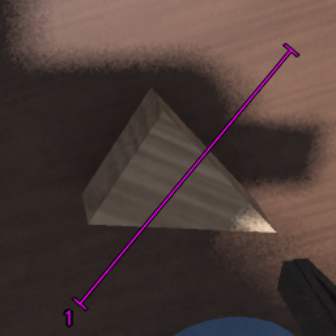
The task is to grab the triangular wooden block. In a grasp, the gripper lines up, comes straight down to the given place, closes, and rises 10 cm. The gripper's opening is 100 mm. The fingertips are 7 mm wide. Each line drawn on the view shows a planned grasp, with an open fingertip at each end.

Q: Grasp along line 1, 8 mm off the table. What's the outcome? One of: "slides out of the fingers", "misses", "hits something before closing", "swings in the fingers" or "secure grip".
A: secure grip
